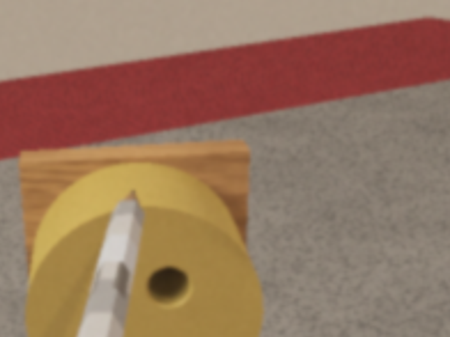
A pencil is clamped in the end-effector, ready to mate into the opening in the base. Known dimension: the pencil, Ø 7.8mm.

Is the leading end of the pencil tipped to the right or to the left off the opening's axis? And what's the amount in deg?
right, 7°
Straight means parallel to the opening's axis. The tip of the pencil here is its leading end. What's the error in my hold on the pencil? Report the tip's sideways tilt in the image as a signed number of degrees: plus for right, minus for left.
7°
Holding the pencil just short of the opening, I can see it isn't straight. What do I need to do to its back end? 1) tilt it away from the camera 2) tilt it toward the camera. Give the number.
1
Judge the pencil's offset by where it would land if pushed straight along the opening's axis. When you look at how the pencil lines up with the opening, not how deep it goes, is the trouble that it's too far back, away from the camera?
No
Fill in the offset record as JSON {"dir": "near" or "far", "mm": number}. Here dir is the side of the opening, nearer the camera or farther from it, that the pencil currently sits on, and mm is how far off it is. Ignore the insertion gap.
{"dir": "near", "mm": 33.8}
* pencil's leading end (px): (133, 191)
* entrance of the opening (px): (168, 287)
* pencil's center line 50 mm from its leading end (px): (116, 266)
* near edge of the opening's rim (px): (165, 268)
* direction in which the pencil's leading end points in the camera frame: [0.16, -0.42, 0.89]
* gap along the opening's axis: 9.6 mm
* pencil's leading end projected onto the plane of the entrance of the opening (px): (131, 179)
